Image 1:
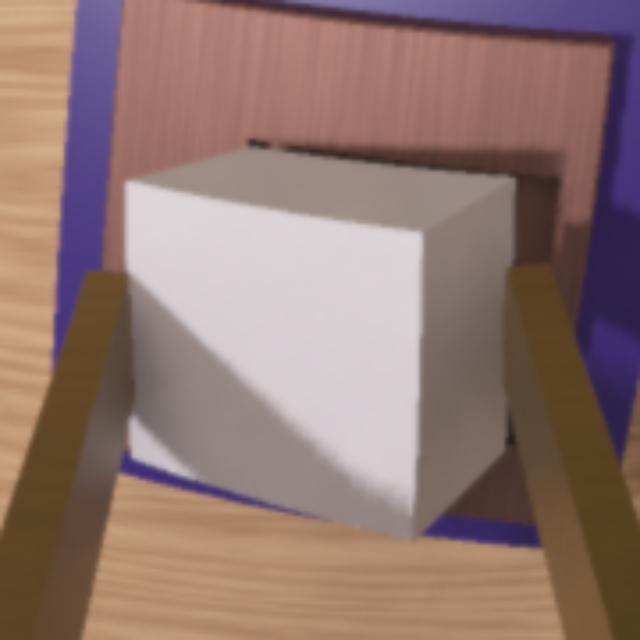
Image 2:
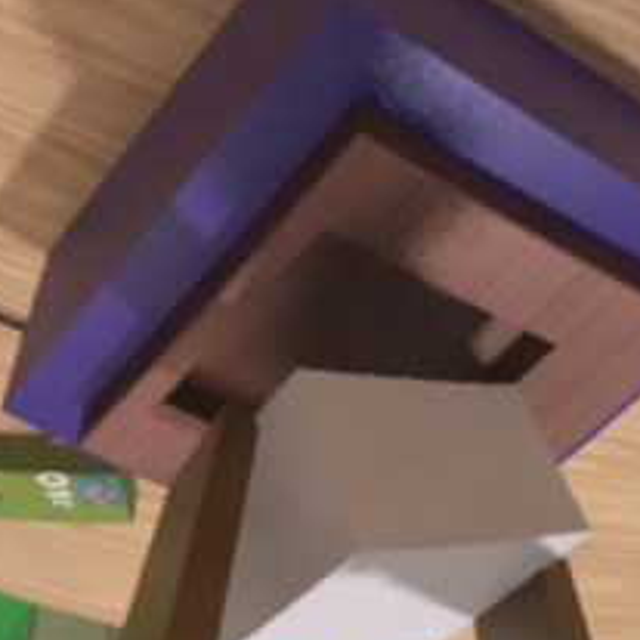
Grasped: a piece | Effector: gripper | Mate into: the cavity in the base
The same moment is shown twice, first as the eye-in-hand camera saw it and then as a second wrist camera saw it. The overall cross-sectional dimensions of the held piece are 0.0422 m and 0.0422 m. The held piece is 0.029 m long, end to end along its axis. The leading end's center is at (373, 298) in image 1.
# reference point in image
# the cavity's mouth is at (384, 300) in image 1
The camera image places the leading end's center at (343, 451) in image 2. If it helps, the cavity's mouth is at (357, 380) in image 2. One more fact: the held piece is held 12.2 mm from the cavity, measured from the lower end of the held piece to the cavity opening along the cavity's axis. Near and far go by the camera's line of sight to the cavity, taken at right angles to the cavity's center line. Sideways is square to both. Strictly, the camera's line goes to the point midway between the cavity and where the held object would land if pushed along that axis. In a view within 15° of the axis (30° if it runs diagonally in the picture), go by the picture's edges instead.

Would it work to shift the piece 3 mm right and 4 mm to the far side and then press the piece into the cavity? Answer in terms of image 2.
Not yet. That move goes the wrong way. Tilt the piece's back end 13° left and 13° to the near side, pivoting on its leading end. Roll it 6° clockwise, as seen from its back end. Move the piece 3 mm right and 4 mm to the near side. Then push it straight in.
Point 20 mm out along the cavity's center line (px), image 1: (360, 352)
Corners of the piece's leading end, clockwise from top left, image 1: (250, 146), (515, 176), (505, 448), (249, 393)
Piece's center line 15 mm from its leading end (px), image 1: (320, 329)
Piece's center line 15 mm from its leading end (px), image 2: (372, 529)
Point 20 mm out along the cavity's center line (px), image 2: (366, 469)
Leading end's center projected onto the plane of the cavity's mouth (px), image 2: (339, 398)
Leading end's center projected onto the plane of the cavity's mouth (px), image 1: (387, 269)
